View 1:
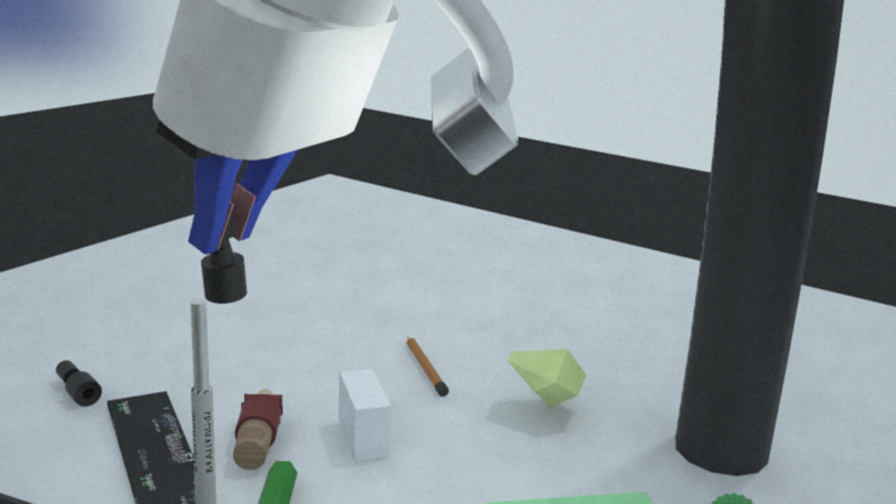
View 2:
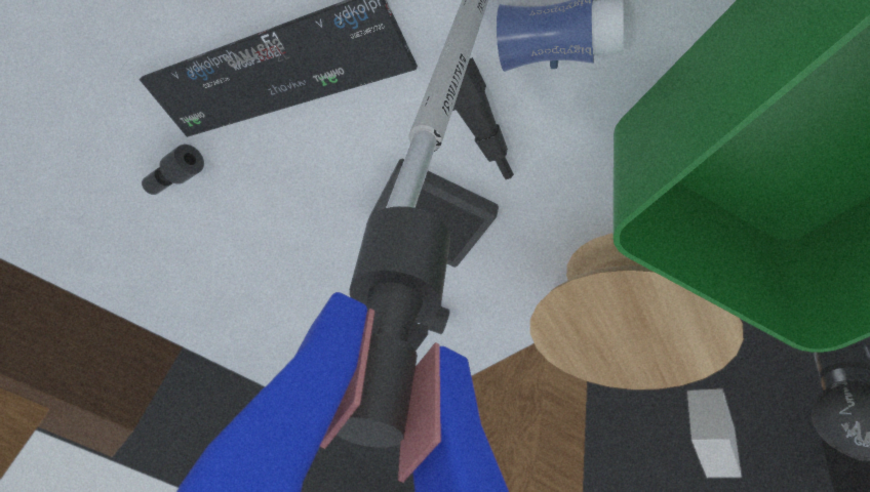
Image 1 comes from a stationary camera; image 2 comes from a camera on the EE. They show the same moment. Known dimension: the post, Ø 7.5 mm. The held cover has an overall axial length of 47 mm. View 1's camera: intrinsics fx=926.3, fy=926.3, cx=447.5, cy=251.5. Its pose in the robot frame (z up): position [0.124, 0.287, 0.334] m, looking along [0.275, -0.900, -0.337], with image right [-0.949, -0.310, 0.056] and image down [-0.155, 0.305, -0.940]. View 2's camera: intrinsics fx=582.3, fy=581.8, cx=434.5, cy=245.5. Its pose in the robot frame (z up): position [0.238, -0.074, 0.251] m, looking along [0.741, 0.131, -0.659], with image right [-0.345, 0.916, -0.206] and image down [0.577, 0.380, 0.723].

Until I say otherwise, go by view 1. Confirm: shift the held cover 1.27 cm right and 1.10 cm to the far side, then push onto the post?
No. That move goes the wrong way. Swing the held cover's tail end 3.9° right and 4.0° to the far side, pivoting on its leading end. Shift the held cover 1.27 cm left and 1.10 cm to the far side. Then guide it straight on.
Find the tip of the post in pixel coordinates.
(198, 301)
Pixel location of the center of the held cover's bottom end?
(226, 294)
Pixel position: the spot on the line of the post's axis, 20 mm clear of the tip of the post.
(196, 262)
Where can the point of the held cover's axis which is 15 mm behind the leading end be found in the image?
(223, 265)
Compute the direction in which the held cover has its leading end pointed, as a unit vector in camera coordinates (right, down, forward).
[-0.01, 0.91, 0.42]
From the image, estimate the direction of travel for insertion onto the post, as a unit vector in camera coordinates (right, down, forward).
[-0.06, 0.94, 0.34]
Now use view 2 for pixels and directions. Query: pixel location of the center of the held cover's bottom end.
(408, 234)
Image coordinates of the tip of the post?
(385, 248)
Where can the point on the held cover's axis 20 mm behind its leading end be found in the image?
(393, 308)
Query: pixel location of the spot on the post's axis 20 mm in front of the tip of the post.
(363, 310)
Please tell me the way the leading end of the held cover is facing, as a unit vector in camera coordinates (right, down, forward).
[0.13, -0.77, 0.63]
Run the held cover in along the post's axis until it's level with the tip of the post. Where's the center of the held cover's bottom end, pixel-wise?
(415, 212)
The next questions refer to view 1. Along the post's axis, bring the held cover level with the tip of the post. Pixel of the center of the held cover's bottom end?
(226, 309)
